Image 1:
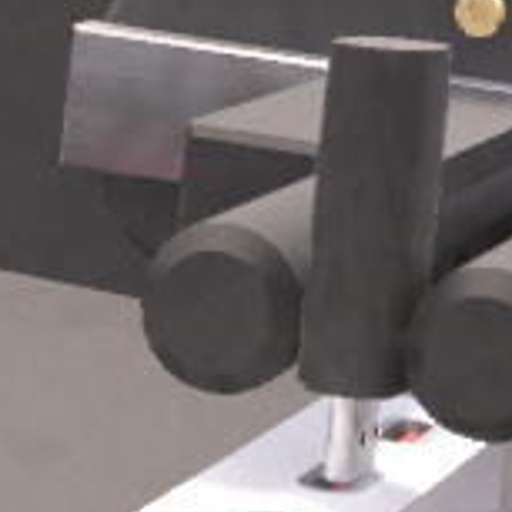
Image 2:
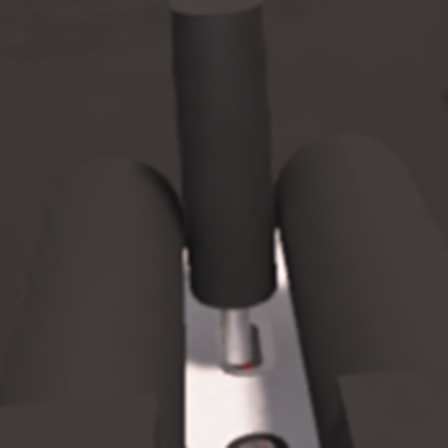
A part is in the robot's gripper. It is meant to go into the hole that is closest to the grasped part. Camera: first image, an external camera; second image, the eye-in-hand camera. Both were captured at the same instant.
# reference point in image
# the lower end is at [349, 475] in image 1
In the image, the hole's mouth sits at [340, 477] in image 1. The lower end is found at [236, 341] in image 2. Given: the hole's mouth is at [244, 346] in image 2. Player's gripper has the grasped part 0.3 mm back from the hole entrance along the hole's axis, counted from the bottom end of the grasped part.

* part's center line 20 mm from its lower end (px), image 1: [374, 219]
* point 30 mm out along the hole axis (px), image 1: [388, 94]
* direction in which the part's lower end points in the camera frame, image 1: [-0.09, 0.99, 0.13]
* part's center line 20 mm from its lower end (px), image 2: [224, 142]
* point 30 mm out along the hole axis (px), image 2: [213, 33]
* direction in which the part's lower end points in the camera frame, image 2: [0.07, 0.94, 0.33]
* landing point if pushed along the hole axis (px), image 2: [237, 345]
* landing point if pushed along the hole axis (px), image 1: [348, 480]
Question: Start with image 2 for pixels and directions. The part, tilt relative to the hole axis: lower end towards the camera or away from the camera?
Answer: away
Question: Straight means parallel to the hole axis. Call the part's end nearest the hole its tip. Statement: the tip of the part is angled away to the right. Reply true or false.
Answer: false
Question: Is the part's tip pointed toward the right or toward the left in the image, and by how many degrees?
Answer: Toward the left, 2°
